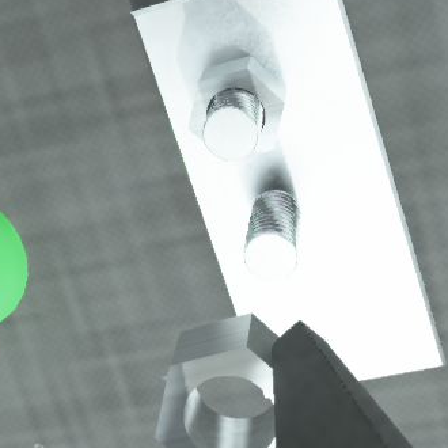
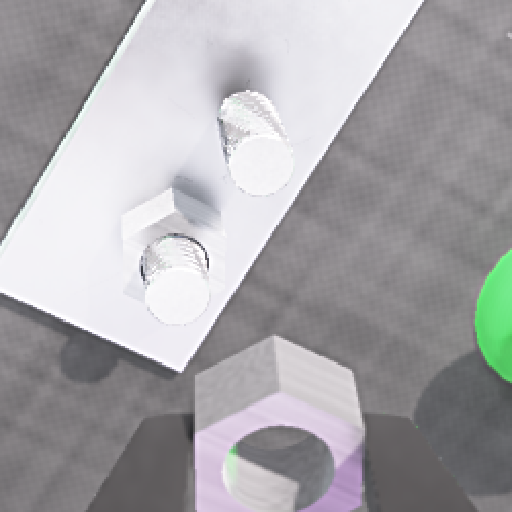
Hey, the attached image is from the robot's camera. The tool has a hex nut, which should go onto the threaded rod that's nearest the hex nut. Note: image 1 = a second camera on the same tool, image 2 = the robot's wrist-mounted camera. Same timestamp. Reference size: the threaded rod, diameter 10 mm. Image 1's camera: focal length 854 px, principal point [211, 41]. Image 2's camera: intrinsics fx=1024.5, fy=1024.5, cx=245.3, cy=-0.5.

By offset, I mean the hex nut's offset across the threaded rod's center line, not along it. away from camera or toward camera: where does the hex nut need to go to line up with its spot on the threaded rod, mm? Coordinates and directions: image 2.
toward camera, 5 mm
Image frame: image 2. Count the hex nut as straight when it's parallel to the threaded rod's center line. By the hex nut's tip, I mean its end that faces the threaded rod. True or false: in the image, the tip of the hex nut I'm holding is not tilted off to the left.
True
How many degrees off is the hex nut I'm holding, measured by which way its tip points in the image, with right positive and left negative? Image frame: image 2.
6°
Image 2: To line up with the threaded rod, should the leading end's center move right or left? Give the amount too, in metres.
0.006 m right
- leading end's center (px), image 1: [237, 379]
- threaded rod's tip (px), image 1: [270, 258]
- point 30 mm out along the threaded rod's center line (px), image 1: [257, 364]
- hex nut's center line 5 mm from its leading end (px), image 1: [233, 402]
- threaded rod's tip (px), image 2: [262, 166]
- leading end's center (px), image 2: [273, 407]
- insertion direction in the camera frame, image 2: [-0.12, -0.27, 0.96]
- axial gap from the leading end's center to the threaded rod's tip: 0.044 m
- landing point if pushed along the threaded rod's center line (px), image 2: [227, 209]
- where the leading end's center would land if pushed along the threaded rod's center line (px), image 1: [262, 216]
